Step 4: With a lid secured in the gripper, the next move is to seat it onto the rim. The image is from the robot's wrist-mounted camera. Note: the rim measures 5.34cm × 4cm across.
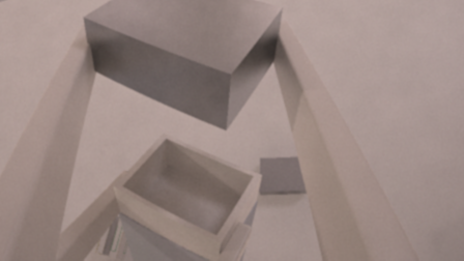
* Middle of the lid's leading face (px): (185, 66)
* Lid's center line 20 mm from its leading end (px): (185, 22)
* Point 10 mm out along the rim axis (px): (188, 170)
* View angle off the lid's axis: 51°
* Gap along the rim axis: 56.4 mm
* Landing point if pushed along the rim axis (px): (186, 157)
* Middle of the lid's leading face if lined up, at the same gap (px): (188, 93)

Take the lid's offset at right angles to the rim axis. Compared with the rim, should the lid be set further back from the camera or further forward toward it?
Further forward

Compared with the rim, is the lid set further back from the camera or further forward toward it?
Further back

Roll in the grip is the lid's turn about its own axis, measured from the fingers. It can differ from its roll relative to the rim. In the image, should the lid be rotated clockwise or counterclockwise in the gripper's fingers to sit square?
counterclockwise

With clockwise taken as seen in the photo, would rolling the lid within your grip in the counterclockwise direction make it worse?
No

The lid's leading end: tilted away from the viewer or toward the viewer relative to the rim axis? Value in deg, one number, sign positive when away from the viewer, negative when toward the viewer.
0

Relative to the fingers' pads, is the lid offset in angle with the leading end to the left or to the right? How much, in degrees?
0°
